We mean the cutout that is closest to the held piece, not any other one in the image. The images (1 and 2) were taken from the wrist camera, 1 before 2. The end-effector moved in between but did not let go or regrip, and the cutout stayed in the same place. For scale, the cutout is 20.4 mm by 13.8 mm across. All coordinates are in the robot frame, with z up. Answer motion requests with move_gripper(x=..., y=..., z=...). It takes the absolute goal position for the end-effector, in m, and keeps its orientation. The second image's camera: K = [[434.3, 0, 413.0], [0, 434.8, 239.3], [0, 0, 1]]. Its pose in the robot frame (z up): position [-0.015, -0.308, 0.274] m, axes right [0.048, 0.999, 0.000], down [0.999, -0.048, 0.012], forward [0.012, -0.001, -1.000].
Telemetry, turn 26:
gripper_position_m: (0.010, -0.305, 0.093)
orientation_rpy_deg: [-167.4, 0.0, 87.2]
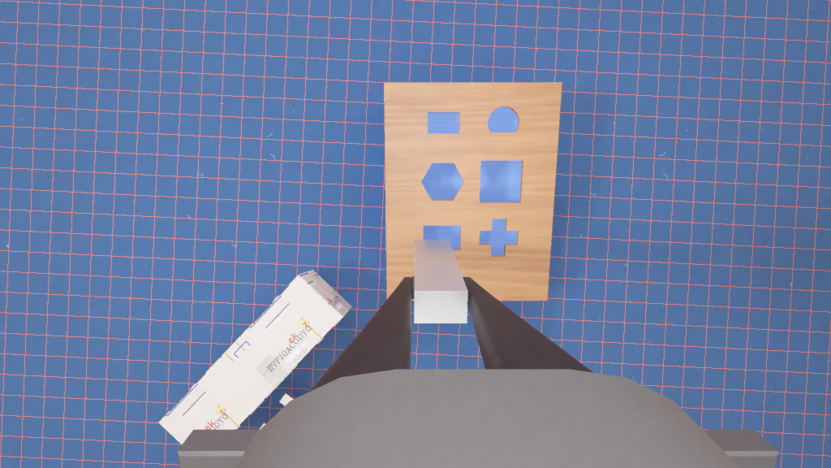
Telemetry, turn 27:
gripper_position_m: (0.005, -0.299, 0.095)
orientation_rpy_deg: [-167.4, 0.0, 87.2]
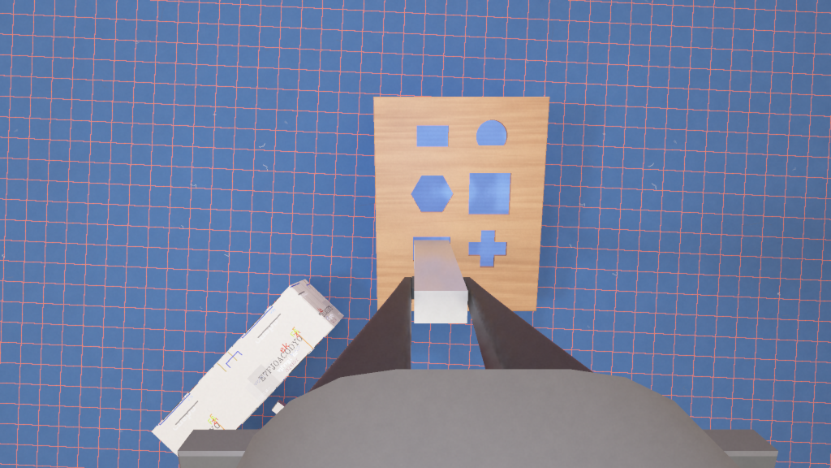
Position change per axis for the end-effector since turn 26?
(-0.005, 0.006, 0.002)
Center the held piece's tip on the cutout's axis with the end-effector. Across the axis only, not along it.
move_gripper(x=0.005, y=-0.299, z=0.095)
